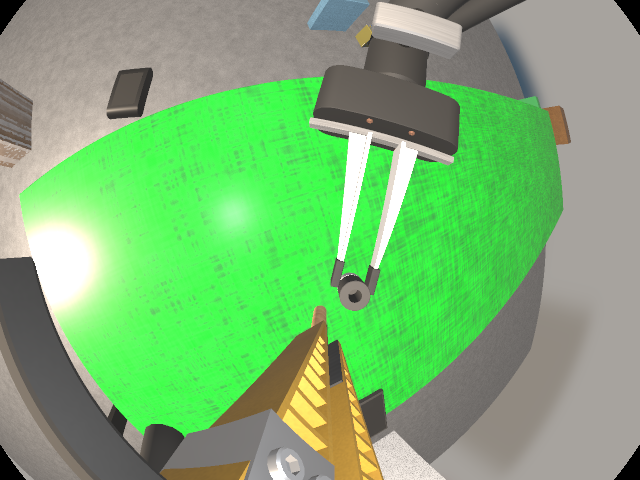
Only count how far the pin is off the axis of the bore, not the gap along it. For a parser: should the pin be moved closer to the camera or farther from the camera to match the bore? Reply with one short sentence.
It should be moved closer to the camera.

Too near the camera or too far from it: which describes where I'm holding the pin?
Too far from it.

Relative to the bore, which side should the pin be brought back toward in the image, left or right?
Right

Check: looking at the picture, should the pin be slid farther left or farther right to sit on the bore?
Farther right

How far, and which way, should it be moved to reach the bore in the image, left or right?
25.6 mm right
